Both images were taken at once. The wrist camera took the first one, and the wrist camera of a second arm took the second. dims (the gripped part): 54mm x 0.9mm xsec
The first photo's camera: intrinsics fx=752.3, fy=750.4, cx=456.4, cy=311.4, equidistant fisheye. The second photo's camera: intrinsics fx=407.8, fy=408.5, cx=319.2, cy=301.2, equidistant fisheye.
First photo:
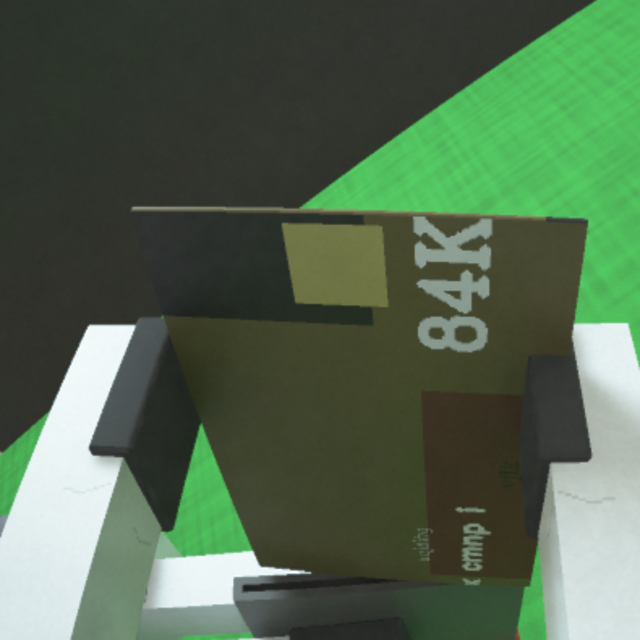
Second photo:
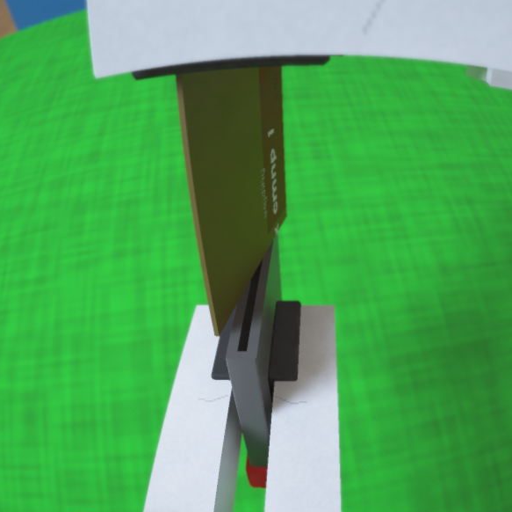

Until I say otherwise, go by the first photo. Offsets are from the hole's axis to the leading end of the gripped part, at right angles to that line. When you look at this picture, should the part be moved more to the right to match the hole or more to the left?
left
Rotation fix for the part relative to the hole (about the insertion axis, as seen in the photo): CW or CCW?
CCW
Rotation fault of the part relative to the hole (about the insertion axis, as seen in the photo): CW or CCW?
CW
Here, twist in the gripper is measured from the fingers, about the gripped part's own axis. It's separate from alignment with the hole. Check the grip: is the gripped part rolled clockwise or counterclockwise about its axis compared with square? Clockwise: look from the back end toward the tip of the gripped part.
Clockwise
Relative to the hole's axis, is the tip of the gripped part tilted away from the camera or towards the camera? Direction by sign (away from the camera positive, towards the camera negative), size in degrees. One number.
0
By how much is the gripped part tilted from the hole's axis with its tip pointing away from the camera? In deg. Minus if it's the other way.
0
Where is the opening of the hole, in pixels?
(378, 579)
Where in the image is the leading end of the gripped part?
(392, 577)
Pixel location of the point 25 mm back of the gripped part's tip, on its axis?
(382, 510)
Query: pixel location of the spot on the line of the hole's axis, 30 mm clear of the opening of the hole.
(363, 496)
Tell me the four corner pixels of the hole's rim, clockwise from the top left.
(245, 584), (512, 561), (513, 568), (244, 592)
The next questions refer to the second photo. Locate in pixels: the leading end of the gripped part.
(258, 263)
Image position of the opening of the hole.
(257, 269)
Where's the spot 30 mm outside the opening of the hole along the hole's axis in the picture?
(246, 140)
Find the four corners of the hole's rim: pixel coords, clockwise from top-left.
(264, 221), (270, 221), (247, 348), (237, 348)
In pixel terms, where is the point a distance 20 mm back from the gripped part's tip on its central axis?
(251, 181)
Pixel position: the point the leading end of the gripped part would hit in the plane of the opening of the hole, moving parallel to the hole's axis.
(258, 263)
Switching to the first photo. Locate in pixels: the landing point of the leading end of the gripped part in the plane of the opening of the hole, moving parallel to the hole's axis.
(392, 578)
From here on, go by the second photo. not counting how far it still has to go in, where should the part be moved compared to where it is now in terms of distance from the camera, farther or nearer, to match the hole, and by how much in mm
nearer, 2.7 mm
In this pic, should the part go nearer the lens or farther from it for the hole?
Nearer
